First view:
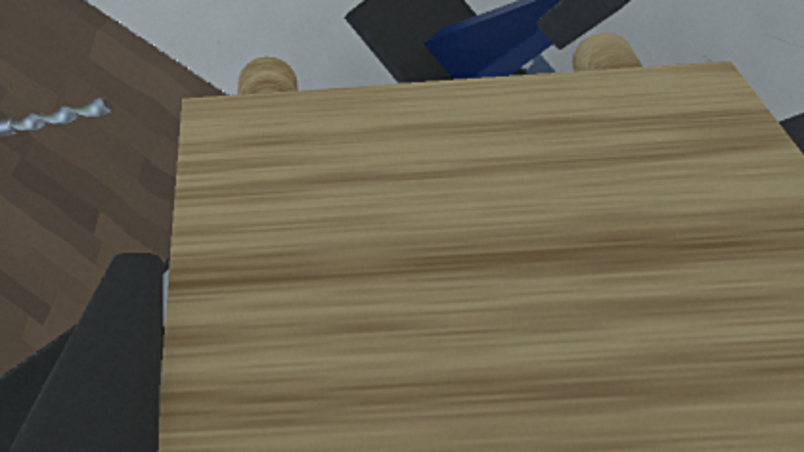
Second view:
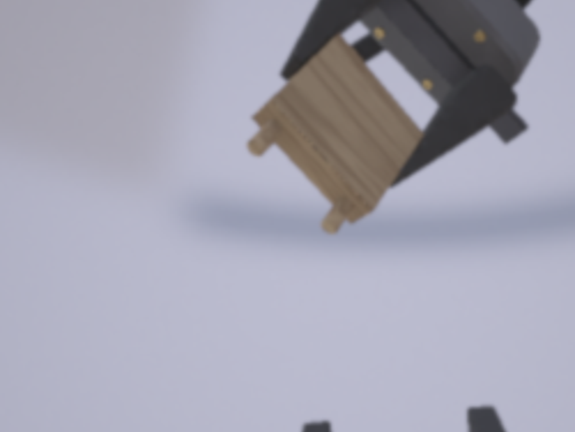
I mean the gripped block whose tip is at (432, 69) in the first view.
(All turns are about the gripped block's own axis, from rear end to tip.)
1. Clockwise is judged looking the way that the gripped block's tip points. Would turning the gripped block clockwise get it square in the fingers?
yes
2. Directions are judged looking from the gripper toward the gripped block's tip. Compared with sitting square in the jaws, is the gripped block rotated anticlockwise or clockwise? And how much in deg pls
anticlockwise, 5°
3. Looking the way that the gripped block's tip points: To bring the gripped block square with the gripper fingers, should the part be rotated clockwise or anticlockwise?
clockwise
